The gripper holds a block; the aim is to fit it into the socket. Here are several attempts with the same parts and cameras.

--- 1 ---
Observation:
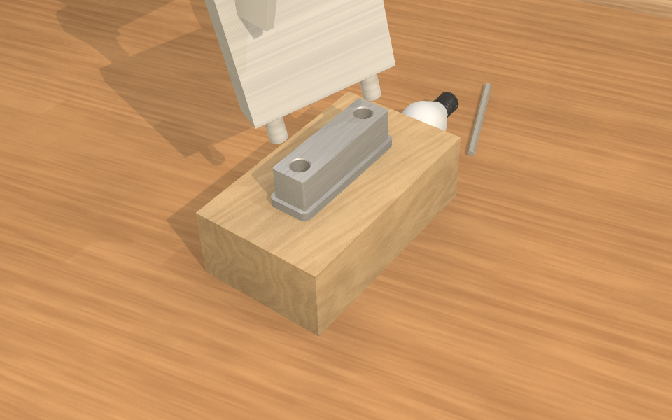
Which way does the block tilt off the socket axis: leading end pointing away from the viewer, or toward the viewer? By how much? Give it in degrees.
2 degrees toward
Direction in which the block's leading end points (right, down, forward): [0.20, 0.75, 0.64]

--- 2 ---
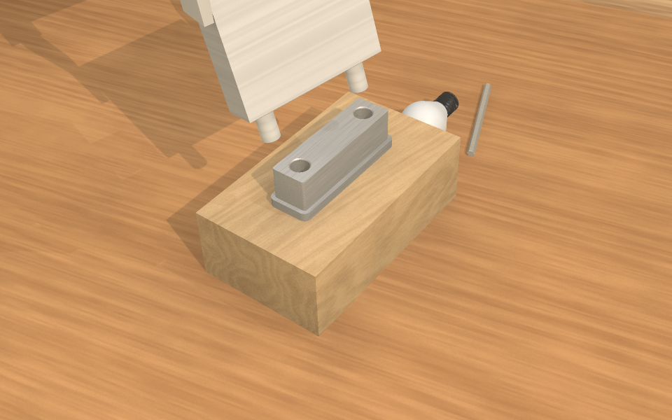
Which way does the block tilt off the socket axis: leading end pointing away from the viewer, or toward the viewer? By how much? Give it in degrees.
8 degrees toward
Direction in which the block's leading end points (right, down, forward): [0.24, 0.81, 0.54]

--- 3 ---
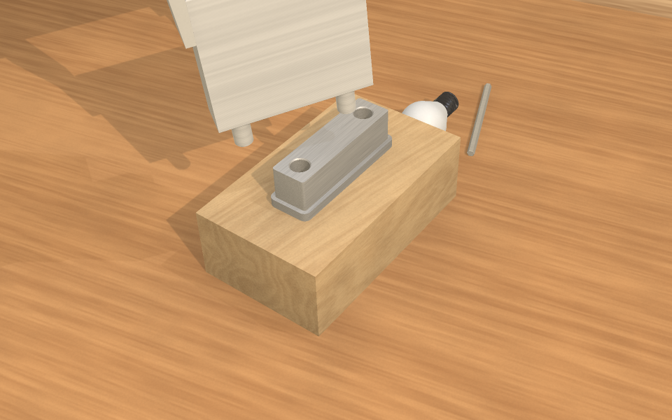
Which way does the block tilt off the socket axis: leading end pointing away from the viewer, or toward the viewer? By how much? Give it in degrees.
4 degrees away
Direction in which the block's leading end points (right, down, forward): [0.10, 0.69, 0.72]

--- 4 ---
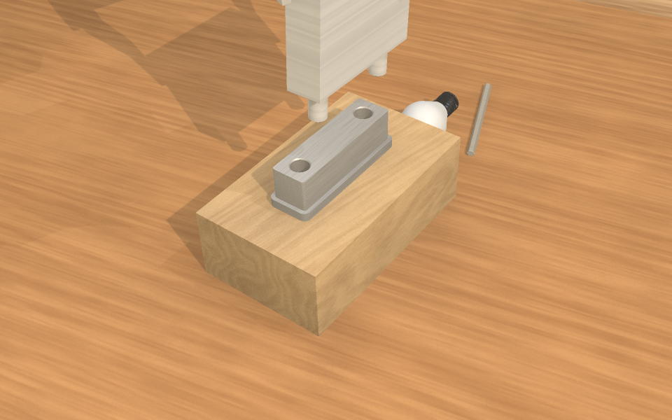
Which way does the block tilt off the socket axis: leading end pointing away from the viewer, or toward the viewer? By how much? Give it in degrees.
3 degrees toward
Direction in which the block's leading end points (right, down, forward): [-0.02, 0.78, 0.63]

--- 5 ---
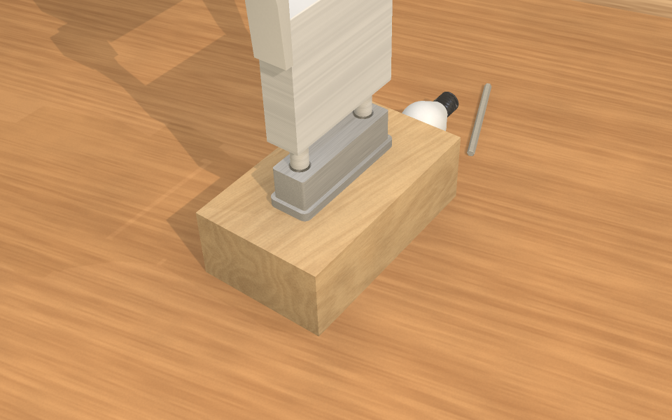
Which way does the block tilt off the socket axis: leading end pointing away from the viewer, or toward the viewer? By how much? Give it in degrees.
0 degrees
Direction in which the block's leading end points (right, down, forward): [0.02, 0.74, 0.67]

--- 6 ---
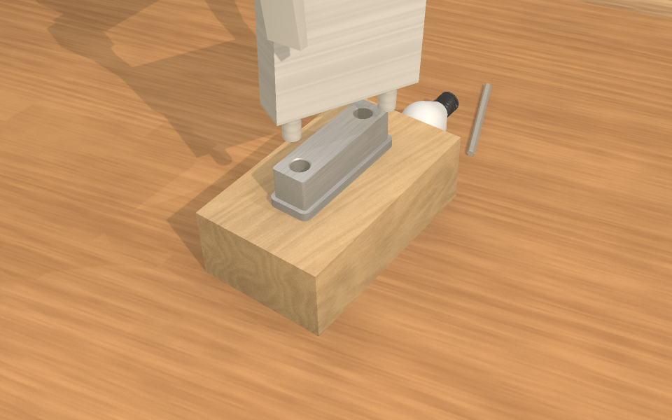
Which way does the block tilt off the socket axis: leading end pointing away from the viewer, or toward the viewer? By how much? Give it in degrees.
2 degrees away
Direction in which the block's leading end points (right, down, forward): [-0.02, 0.72, 0.69]
